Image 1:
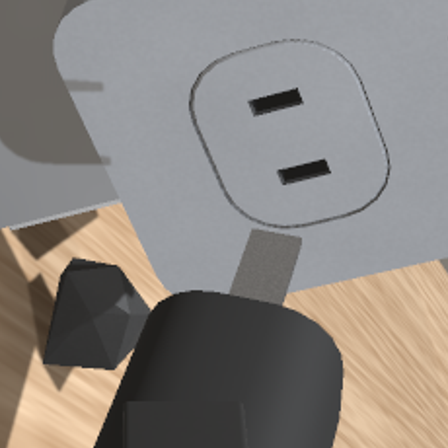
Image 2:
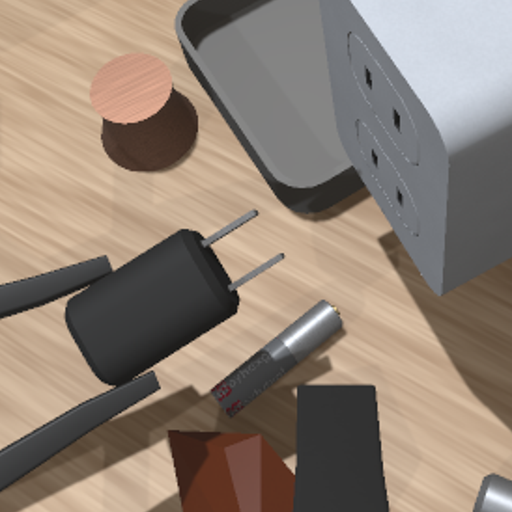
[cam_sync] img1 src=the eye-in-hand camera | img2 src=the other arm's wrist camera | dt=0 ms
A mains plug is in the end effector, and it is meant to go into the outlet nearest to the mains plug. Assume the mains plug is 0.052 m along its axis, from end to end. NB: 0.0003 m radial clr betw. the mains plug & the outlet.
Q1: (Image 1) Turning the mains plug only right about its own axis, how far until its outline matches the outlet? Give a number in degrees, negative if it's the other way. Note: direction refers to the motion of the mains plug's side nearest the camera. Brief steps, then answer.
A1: Across its tip, its midline runs from (251, 268) to (299, 277)
Matched to the outlet, that would run from (252, 275) to (298, 270)
So it's rolled about 22° right
Final answer: -22

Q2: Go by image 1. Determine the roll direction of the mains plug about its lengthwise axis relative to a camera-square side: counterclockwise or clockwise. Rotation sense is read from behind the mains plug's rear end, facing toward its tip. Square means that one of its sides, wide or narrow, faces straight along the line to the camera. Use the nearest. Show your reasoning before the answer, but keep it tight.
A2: Across its tip, its midline runs from (251, 268) to (299, 277)
Square to the camera, that would run from (251, 264) to (299, 281)
So it's rolled about 11° counterclockwise
Final answer: counterclockwise

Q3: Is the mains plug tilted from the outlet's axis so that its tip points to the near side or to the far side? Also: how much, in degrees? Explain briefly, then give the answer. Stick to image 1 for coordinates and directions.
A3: If it were straight, the mains plug would be seen about 39° from end-on
It's seen about 44° from end-on
Its rear end leans 44 - 39 = 5° to the far side, so its tip points to the near side
Final answer: 5° to the near side

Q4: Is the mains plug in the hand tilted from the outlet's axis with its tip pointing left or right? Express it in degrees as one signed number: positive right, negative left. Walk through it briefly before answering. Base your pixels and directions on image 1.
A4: Tip at (275, 272)
20 mm back along its center line: (237, 387)
If it were straight, that would be at (266, 382)
The difference has a component of 28.5 px left
At about 8.66 px/mm, that's 28.5 / 8.66 = 3.3 mm
Its rear end leans asin(3.3 / 20) = 9° that way, so its tip points right
Final answer: 9

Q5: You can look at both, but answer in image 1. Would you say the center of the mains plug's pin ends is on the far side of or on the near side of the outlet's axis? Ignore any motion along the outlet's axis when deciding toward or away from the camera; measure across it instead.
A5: near side

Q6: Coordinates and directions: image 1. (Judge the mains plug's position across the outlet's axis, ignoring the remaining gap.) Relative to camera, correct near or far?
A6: Far

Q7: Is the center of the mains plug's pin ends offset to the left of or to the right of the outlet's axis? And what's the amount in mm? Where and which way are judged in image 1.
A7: 0.5 mm left

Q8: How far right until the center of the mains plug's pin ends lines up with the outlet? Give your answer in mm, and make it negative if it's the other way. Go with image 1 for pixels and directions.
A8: 0.5

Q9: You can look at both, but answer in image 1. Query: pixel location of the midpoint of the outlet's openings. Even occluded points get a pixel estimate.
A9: (289, 137)

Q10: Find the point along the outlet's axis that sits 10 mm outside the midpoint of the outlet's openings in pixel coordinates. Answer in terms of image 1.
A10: (286, 177)

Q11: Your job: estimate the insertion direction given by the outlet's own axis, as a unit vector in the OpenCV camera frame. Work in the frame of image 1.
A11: [0.12, -0.49, 0.86]

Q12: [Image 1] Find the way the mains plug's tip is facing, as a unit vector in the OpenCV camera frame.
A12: [0.28, -0.54, 0.79]

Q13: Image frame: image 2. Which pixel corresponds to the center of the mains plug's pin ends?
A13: (270, 233)

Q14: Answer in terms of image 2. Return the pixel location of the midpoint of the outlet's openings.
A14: (387, 177)

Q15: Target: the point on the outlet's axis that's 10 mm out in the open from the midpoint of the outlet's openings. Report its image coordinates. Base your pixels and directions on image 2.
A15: (352, 195)

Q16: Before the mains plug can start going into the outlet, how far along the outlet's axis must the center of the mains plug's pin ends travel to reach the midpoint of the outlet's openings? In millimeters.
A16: 32.7 mm

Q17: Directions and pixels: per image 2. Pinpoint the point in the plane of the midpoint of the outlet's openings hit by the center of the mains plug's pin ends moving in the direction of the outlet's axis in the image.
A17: (384, 174)

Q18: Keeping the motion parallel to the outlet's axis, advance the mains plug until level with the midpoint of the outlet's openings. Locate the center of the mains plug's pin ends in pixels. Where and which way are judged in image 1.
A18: (287, 130)

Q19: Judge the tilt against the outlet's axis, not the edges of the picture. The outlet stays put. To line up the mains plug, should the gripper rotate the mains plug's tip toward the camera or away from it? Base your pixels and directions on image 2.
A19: Rotate the tip 9° away from the camera.

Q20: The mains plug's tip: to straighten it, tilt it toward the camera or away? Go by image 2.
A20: Away, by 9°.
